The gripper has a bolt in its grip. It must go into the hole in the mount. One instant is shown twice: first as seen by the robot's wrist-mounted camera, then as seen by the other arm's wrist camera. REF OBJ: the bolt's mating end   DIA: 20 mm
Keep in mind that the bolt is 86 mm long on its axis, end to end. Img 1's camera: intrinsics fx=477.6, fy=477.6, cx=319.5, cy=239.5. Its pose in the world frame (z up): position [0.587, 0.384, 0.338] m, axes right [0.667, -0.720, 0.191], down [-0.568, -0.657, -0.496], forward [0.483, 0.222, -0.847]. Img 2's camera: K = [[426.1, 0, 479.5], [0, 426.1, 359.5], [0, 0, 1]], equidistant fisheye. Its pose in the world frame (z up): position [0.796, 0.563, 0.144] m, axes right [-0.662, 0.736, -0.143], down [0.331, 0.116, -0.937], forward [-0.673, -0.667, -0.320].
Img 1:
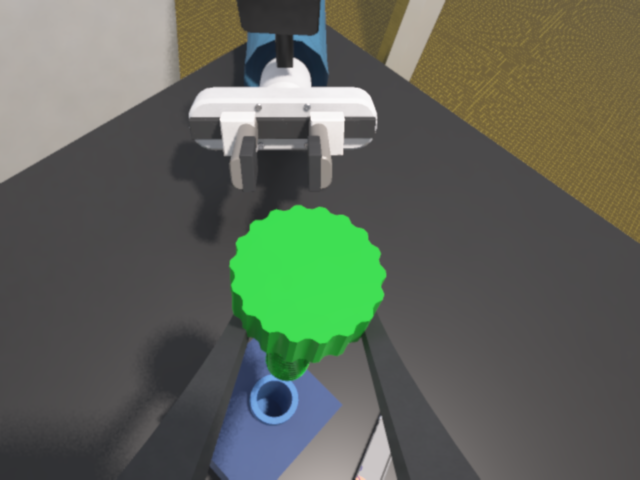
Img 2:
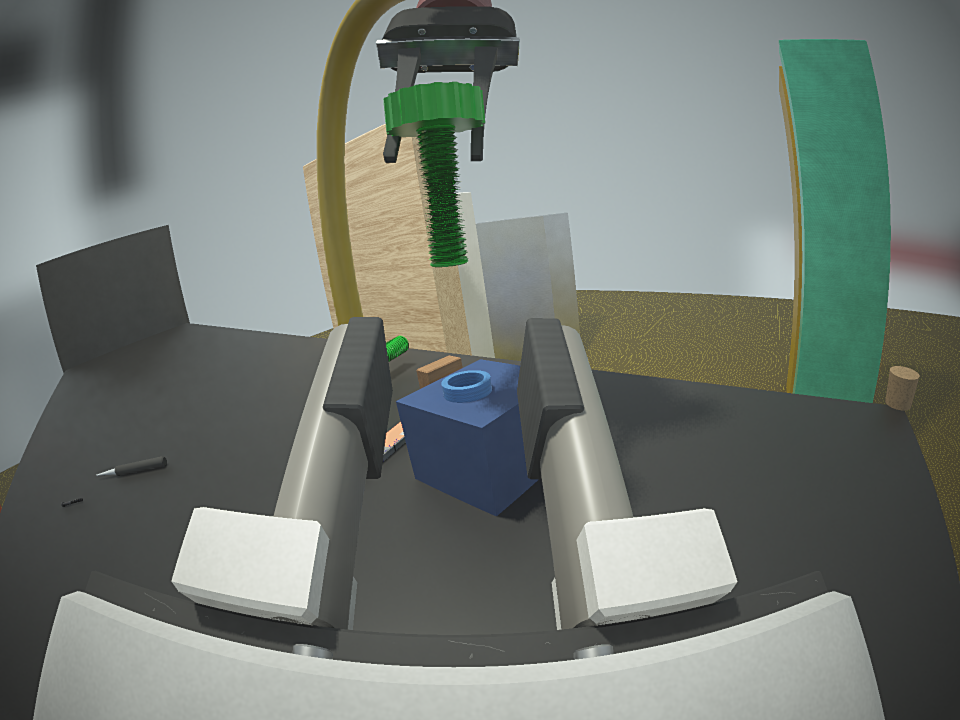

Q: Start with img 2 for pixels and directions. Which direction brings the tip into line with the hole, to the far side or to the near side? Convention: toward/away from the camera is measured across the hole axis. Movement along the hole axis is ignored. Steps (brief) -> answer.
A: Img 2: tip at [449, 264], hole at [465, 379]
Img 1: tip at [287, 360], hole at [274, 398]
Let g be the gap along the axis, d the offset away from img 2's camera, and s the offset to the right in img 2
s ≈ 1.3 mm
In img 2 it looks 57.9 mm out along the axis: 0.93 g + 0.36 d = 57.9
In img 1 it looks 16.9 mm out along the axis: 0.23 g - 0.85 d - 0.48 s = 16.9
Solving: g = 63.6 mm, d = -3.4 mm
=> Far side
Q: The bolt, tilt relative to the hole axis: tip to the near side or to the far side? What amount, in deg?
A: 3° to the far side
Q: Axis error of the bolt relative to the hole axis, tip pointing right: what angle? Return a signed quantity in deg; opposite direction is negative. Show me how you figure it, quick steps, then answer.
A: Tip at [449, 264]
50 mm back along its center line: [439, 164]
If it were straight, that would be at [434, 165]
The difference has a component of 5.3 px right
At about 2.06 px/mm, that's 5.3 / 2.06 = 2.6 mm
Its tail end leans asin(2.6 / 50) = 3° that way, so its tip points left
=> -3
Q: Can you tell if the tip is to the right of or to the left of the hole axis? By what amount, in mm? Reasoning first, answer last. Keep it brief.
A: Tip at [449, 264], hole at [465, 379]
Gap along the axis ≈ 63.4 mm
Pushed straight in, it lands at [468, 381]
Its miss has a component of 2.4 px right
Scale that way ≈ 1.85 px/mm
Offset = 2.4 / 1.85 = 1.3 mm
=> 1.3 mm right
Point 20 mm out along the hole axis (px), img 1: [278, 390]
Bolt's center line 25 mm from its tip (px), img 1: [291, 340]
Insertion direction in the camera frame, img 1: [-0.19, 0.50, 0.85]
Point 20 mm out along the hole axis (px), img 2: [459, 344]
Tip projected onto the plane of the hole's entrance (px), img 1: [272, 392]
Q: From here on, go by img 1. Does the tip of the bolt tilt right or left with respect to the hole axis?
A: Right
